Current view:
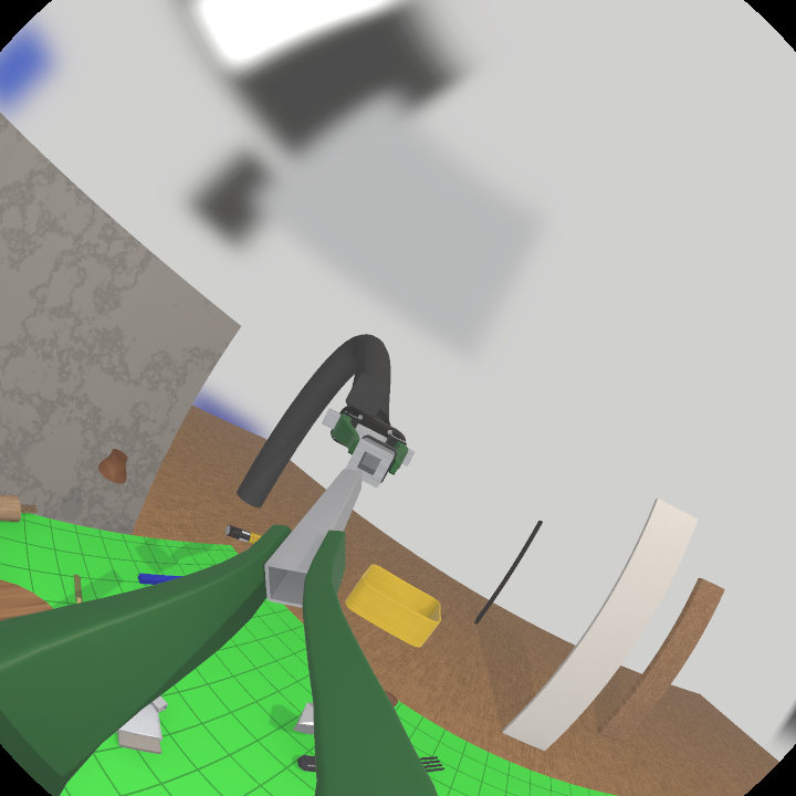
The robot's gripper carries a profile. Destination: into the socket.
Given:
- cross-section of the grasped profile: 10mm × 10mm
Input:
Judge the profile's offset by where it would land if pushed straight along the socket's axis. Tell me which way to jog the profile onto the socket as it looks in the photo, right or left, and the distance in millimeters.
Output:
Right, 3.8 millimeters
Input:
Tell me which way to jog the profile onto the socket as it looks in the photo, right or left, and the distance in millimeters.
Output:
Right, 3.8 millimeters
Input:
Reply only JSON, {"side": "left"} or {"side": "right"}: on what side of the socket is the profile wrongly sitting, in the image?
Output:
{"side": "left"}
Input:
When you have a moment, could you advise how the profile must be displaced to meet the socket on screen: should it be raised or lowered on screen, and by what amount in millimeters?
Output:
Raised, 2.9 mm
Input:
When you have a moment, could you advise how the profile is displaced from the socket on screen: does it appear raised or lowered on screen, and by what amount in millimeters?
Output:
Lowered, 2.9 mm
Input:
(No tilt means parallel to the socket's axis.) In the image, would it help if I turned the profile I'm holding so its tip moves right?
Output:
Yes
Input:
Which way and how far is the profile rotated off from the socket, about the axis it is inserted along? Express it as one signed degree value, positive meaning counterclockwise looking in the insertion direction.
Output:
+22.6°
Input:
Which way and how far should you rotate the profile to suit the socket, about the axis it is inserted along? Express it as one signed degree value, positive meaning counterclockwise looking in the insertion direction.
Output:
-22.6°
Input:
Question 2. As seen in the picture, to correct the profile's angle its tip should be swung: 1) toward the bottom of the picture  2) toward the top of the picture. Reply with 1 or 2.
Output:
1
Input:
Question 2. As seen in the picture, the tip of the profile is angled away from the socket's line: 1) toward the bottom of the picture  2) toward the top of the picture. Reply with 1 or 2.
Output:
2
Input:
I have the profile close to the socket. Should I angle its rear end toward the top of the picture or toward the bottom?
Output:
Top
